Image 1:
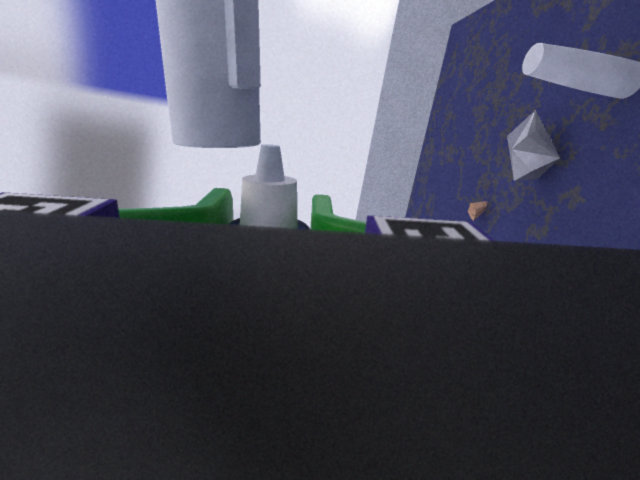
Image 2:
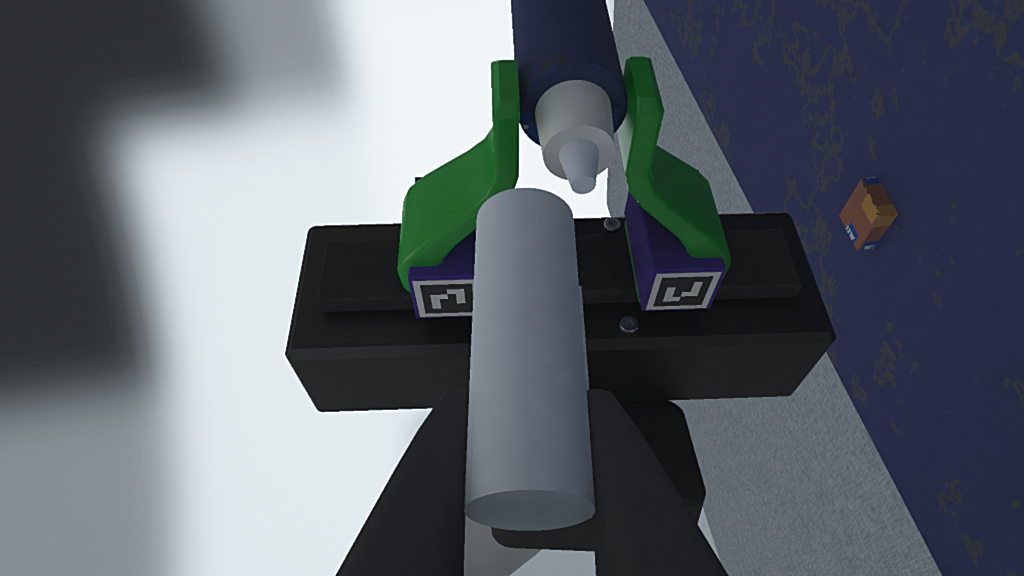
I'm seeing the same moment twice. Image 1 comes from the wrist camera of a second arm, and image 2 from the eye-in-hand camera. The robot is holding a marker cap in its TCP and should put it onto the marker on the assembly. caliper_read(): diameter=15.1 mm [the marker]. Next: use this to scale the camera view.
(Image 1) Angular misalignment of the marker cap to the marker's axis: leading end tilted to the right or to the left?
right
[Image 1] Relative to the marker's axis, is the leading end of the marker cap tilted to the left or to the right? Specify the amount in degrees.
2° right
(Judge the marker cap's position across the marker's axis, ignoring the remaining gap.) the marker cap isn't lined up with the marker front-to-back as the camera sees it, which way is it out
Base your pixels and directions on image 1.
forward, toward the camera
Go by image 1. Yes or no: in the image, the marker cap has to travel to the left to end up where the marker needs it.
No
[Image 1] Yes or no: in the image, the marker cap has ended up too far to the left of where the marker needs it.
Yes
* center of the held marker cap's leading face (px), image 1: (218, 143)
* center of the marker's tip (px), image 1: (270, 145)
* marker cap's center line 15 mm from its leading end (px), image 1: (212, 66)
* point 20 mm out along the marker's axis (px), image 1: (272, 52)
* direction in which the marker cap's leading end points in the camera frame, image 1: [-0.04, 0.93, 0.37]
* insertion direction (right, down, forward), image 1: [-0.07, 0.93, 0.35]
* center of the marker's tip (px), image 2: (583, 185)
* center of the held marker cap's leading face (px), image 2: (525, 220)
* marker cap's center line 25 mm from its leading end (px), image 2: (526, 332)
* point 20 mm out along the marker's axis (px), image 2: (596, 272)
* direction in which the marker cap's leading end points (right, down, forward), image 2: [0.00, -0.81, 0.59]
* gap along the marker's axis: 0.5 mm
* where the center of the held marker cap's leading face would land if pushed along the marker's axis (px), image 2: (525, 218)
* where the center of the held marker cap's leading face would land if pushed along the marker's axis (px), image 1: (218, 145)
